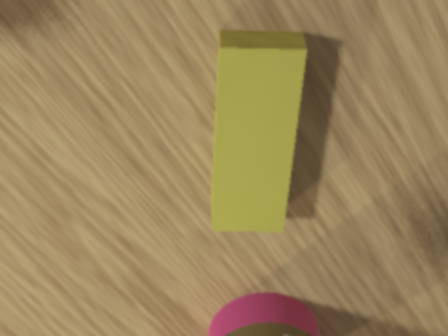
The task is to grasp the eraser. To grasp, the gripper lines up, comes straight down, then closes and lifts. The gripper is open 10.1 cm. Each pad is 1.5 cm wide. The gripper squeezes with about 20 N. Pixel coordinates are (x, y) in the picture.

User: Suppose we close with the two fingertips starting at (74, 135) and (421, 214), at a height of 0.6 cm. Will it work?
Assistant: Yes
